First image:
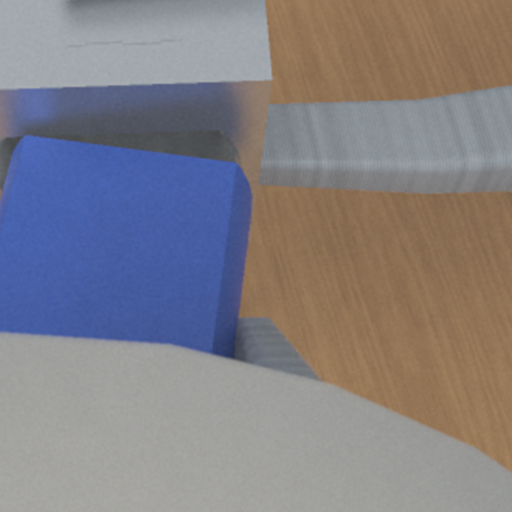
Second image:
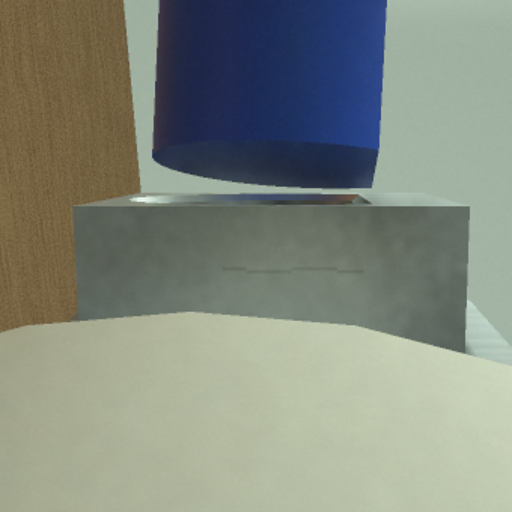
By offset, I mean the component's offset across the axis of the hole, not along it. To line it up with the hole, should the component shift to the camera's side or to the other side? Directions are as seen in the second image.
the other side

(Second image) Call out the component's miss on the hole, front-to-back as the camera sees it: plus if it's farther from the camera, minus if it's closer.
-2.4 mm

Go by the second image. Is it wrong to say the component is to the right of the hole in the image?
No

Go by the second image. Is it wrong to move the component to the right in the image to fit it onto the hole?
Yes

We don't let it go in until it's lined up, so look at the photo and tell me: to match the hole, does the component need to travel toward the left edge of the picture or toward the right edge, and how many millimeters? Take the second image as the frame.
Toward the left edge, 2.3 mm

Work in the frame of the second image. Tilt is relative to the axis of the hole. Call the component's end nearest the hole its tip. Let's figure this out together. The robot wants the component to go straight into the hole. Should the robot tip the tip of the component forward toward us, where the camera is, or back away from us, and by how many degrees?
Back away from us, 10 degrees.

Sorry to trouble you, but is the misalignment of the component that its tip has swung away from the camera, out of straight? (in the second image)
No

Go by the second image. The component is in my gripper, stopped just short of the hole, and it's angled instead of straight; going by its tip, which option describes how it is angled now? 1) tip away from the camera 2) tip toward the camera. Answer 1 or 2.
2

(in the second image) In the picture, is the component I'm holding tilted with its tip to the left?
Yes

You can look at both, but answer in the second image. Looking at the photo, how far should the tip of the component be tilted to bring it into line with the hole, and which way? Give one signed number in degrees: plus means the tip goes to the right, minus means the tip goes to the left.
3°
